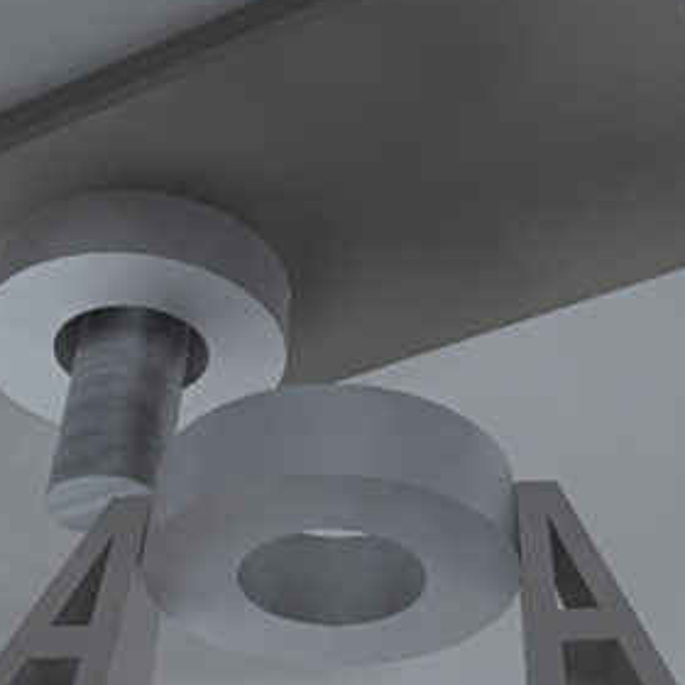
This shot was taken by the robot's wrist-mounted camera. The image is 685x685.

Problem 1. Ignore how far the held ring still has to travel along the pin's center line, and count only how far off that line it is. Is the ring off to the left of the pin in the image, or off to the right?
It's off to the right.
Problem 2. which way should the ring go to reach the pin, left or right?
left
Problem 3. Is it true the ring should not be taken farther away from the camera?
No
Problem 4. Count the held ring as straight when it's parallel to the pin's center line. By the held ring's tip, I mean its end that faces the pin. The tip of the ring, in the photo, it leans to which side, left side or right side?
right
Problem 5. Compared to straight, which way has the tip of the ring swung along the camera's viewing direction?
Away from the camera
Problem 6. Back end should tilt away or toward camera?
away
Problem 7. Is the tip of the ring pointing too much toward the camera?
No
